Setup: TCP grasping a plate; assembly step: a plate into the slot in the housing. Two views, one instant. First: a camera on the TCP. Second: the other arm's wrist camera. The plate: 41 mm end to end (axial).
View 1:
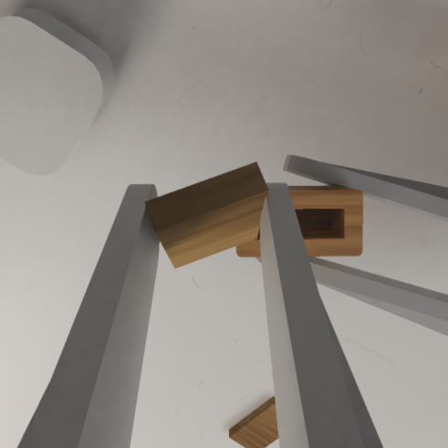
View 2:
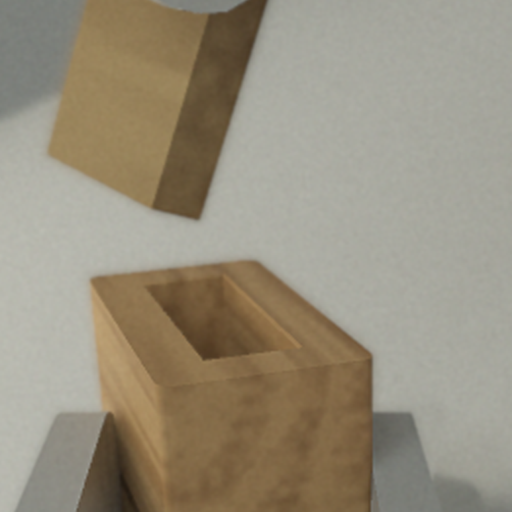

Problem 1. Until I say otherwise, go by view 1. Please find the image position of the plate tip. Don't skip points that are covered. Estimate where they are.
(212, 242)
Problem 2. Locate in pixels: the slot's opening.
(299, 223)
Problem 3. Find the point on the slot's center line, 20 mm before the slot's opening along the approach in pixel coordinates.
(312, 233)
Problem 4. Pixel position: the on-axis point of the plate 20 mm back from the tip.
(209, 223)
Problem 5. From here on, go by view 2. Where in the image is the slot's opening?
(214, 312)
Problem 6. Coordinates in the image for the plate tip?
(119, 187)
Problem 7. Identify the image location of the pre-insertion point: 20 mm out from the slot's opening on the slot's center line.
(202, 87)
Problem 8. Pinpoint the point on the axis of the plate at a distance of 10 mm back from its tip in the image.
(145, 95)
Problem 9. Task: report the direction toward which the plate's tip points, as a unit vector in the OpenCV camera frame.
[-0.32, 0.90, 0.29]
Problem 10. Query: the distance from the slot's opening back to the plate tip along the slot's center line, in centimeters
0.75
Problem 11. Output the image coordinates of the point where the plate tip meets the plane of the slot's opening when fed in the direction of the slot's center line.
(124, 255)
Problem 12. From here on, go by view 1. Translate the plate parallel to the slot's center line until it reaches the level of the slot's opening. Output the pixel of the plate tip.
(212, 238)
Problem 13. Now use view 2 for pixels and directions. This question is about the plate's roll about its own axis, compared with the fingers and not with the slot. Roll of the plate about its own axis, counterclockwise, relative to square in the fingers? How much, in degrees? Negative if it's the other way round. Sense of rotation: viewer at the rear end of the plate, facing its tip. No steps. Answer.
20
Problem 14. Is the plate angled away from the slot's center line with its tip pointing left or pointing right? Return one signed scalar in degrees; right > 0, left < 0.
-21
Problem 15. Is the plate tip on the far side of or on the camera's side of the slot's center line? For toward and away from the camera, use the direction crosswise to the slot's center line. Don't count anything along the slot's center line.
far side
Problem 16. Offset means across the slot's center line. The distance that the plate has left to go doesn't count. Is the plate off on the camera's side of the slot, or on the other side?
the other side
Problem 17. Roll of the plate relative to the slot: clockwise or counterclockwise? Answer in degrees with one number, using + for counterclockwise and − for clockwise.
20
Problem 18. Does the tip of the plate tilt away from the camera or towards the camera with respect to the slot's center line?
towards
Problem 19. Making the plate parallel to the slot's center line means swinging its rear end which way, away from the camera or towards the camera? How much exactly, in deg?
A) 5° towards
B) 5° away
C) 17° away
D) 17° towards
A
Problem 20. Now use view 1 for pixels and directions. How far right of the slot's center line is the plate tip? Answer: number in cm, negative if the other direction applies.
-2.41
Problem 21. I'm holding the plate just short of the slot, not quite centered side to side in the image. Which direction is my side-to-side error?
Leftward.
